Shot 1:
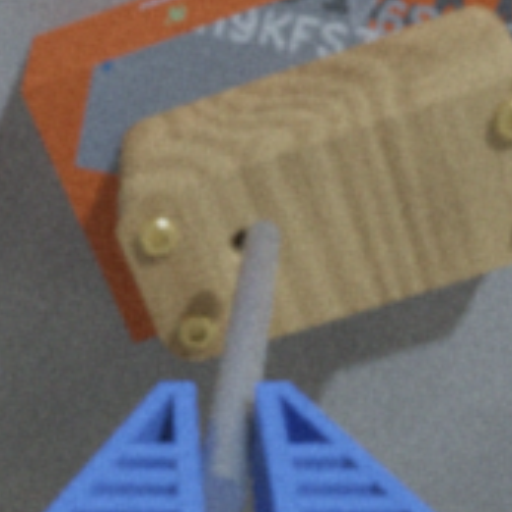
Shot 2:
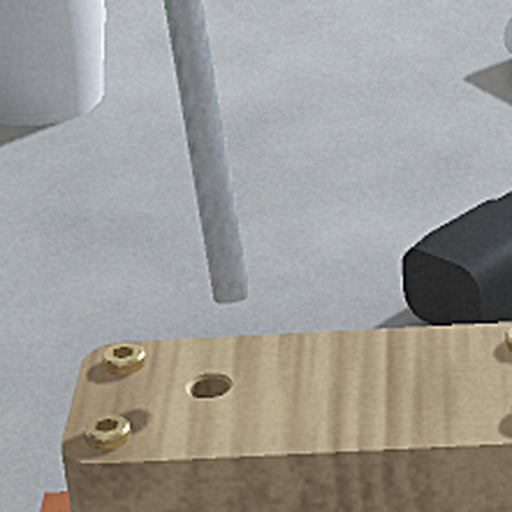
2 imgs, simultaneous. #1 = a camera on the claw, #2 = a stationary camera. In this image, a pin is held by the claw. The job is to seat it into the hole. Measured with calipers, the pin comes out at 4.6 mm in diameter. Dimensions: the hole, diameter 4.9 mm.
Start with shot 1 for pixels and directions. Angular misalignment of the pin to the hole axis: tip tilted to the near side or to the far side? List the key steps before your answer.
If it were straight, the pin would be seen about 28° from end-on
It's seen about 19° from end-on
Its rear end leans 28 - 19 = 9° to the near side, so its tip points to the far side
=> far side
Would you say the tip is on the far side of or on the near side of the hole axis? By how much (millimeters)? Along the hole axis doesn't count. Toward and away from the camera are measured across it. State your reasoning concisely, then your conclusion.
Shot 1: tip at (262, 236), hole at (247, 246)
Shot 2: tip at (232, 297), hole at (209, 385)
Let g be the gap along the axis, d the offset away from shot 1's camera, and s the offset to the right in shot 1
s ≈ 2.3 mm
In shot 1 it looks -0.9 mm out along the axis: 0.47 g + 0.88 d - 0.01 s = -0.9
In shot 2 it looks 10.4 mm out along the axis: 0.85 g - 0.49 d - 0.16 s = 10.4
Solving: g = 9.2 mm, d = -5.9 mm
=> 5.9 mm to the near side
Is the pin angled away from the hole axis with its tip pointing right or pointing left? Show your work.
Tip at (262, 236)
50 mm back along its center line: (235, 401)
If it were straight, that would be at (299, 462)
The difference has a component of 53.7 px left
At about 10.08 px/mm, that's 53.7 / 10.08 = 5.3 mm
Its rear end leans asin(5.3 / 50) = 6° that way, so its tip points right
=> right
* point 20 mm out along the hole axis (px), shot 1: (257, 317)
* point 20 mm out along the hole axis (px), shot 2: (192, 241)
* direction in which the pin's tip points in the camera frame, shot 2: [0.13, 0.95, 0.29]
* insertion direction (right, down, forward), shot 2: [0.05, 0.89, 0.46]
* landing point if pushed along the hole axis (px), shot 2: (238, 361)
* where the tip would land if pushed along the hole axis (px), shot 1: (257, 206)
